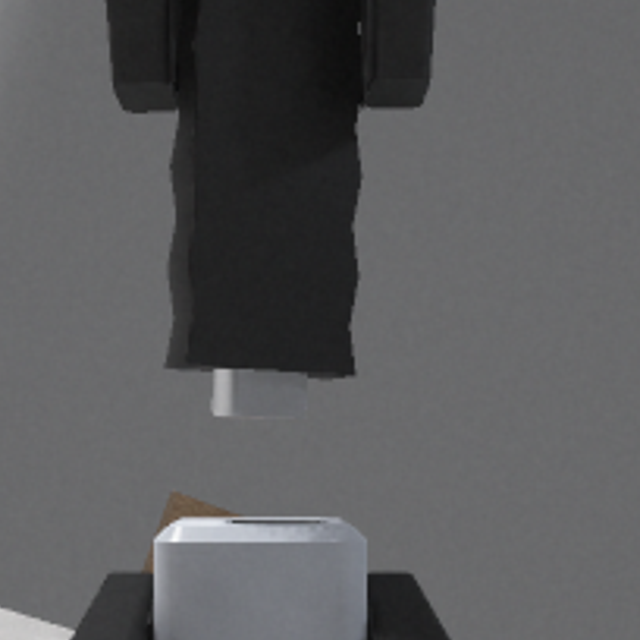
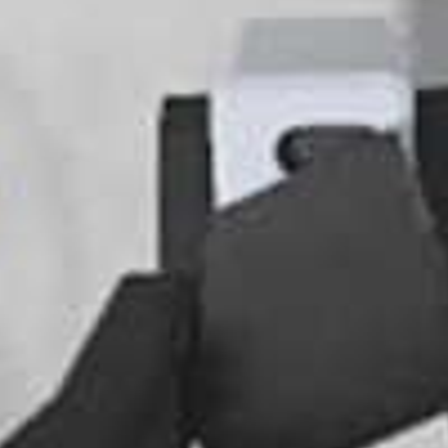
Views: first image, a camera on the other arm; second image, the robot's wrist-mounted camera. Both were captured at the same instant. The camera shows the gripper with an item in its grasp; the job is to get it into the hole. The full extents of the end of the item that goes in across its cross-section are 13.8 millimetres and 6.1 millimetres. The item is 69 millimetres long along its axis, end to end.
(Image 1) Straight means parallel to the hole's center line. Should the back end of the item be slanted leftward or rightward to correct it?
It should be slanted leftward.
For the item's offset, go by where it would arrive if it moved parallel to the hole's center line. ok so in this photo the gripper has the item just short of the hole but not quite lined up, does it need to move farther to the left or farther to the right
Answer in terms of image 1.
farther to the right
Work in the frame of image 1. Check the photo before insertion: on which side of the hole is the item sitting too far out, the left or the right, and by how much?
The left, 2 mm
